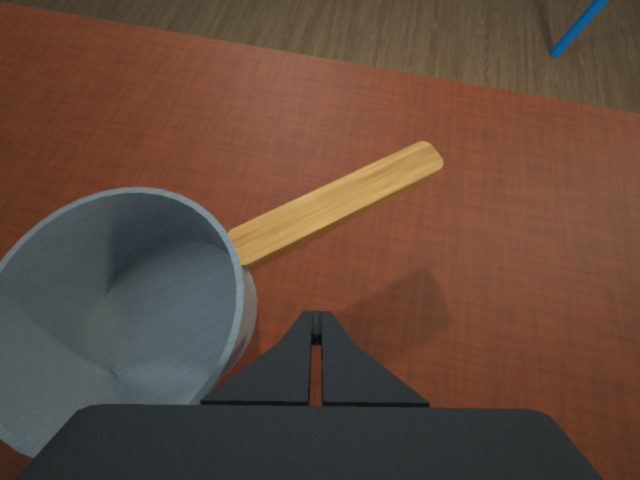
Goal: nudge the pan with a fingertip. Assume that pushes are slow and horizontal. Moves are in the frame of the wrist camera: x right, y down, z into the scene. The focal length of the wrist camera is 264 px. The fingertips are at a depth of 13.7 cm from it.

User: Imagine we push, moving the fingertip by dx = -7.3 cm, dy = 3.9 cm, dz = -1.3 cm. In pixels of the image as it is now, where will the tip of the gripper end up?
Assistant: (161, 408)

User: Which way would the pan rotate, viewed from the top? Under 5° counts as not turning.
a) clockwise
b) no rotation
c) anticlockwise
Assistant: a

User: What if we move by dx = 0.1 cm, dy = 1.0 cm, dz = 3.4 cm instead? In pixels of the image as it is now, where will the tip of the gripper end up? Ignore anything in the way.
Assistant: (319, 316)

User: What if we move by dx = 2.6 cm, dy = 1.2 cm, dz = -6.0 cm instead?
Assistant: (403, 414)
